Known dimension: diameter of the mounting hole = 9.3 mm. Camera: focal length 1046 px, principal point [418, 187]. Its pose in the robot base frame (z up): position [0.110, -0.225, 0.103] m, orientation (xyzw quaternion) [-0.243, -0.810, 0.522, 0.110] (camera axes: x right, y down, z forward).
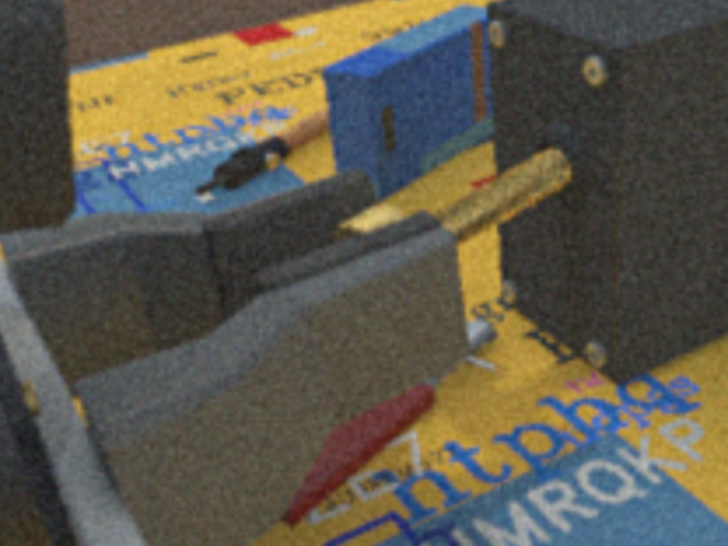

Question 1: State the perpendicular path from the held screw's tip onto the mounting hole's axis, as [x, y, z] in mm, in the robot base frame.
[0.0, -3.4, -0.8]

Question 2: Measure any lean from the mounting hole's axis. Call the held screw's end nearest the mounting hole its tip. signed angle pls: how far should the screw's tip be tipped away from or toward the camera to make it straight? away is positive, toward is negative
-7°

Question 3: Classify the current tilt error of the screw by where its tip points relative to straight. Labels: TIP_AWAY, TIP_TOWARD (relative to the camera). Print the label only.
TIP_AWAY

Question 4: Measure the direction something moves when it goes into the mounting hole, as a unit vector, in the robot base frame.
[-1.00, 0.00, 0.00]

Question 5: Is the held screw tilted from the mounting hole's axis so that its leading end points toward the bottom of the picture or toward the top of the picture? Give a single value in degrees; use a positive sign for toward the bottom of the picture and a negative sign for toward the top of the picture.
-8

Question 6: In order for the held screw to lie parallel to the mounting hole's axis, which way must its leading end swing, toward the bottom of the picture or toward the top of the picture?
down

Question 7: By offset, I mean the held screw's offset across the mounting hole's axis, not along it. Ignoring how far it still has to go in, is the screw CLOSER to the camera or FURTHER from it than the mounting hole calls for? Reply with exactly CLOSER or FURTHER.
CLOSER

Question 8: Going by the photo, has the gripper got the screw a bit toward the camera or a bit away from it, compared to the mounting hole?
A bit toward the camera, 3.4 mm.

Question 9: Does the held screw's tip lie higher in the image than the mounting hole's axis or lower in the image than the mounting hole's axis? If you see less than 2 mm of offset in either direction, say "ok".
ok

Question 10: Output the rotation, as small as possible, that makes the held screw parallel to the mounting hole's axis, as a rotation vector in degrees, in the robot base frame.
[0, -4, -10]
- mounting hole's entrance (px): [549, 164]
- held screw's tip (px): [556, 167]
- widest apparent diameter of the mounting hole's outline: 46 px
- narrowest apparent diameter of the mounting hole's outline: 25 px
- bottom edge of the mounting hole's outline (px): [557, 186]
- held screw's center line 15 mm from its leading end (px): [503, 197]
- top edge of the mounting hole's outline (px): [542, 142]
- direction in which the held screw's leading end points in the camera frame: [0.75, -0.39, 0.54]
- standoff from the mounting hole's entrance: 0.08 cm
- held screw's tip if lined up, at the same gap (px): [546, 165]
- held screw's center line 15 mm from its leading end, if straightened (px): [494, 188]
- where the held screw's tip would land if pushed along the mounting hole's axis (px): [560, 166]
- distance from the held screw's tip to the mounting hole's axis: 0.35 cm
